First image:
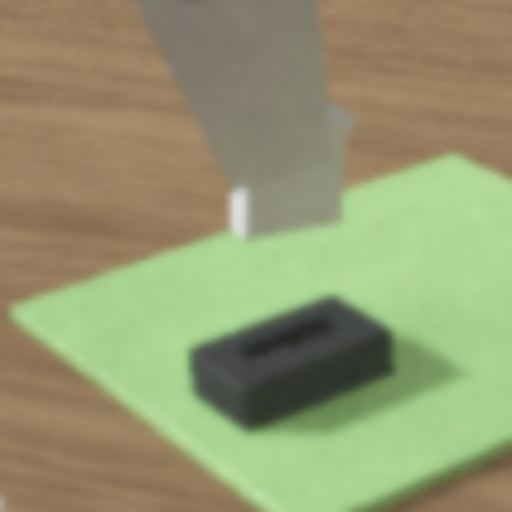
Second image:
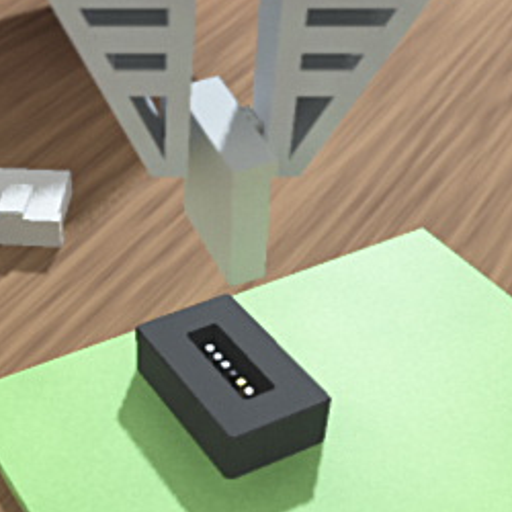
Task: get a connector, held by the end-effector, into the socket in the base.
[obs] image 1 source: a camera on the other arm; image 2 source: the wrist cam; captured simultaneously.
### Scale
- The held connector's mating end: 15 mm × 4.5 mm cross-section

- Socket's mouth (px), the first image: [290, 338]
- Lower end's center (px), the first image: [287, 226]
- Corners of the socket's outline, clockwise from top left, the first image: [235, 349], [324, 314], [344, 327], [254, 362]
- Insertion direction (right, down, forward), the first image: [0.04, 0.89, 0.45]
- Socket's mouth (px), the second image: [229, 360]
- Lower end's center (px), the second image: [223, 243]
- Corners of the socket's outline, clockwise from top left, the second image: [184, 333], [216, 322], [277, 388], [244, 400]
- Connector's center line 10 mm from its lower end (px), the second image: [224, 171]
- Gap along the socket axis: 18.5 mm
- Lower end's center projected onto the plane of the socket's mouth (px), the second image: [217, 363]
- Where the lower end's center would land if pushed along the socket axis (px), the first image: [296, 343]
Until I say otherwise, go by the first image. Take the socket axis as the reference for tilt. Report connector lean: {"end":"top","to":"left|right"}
{"end":"top","to":"right"}
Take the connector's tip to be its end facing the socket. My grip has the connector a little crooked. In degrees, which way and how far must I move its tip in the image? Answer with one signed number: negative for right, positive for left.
-6°
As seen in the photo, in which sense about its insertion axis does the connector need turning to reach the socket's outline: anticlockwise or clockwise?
anticlockwise
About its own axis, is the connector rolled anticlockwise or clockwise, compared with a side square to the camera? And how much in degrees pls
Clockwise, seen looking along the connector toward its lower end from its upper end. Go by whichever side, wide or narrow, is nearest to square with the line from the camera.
26° anticlockwise
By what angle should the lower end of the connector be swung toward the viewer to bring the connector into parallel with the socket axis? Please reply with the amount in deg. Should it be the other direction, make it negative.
+2
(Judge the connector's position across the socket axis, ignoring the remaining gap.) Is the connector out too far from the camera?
No
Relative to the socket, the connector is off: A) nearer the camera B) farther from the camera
A
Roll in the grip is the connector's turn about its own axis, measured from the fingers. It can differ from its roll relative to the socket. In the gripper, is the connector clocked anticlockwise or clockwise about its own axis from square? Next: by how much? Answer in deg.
19° anticlockwise
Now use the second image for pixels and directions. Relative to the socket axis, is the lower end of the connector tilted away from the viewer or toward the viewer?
Away
